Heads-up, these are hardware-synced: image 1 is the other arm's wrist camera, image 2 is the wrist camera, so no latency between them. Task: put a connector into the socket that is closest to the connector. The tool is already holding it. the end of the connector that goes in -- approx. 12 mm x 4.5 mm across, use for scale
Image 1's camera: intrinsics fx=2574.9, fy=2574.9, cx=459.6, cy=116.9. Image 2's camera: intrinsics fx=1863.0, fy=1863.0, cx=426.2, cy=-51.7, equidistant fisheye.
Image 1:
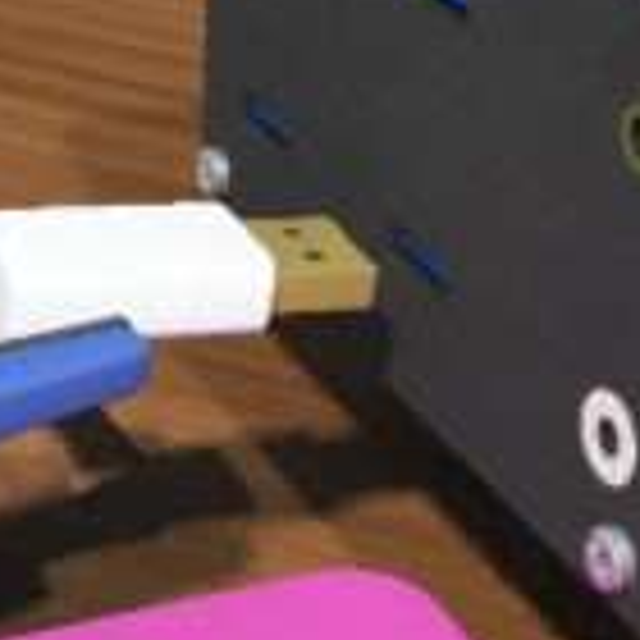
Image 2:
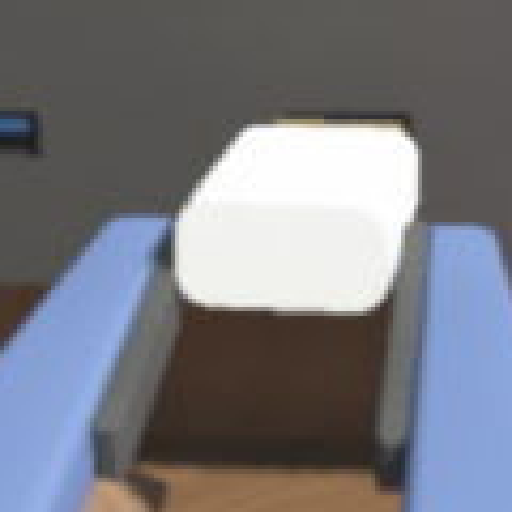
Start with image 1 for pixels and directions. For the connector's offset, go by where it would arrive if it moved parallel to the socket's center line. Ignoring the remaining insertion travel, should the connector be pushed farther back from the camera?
Yes.
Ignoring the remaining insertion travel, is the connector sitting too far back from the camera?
No.
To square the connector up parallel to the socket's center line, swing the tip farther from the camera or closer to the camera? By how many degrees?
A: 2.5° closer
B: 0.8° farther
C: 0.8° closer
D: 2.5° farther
A
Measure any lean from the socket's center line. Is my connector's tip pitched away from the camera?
Yes.
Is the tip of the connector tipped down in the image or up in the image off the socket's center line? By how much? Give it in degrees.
6.2° down
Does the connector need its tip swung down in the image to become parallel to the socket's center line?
No
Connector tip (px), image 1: (349, 261)
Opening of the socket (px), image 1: (417, 265)
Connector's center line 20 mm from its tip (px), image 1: (166, 270)
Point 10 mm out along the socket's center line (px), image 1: (329, 280)
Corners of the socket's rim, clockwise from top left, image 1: (390, 218), (448, 269), (444, 313), (387, 261)
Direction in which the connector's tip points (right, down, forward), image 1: [0.87, -0.02, 0.50]
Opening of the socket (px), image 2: (347, 137)
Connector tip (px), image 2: (339, 146)
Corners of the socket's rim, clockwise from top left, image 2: (282, 113), (410, 113), (411, 162), (284, 161)
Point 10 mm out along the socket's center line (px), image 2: (337, 171)
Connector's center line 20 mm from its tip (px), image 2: (313, 196)
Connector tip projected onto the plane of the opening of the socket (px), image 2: (347, 120)
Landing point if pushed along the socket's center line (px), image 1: (418, 249)
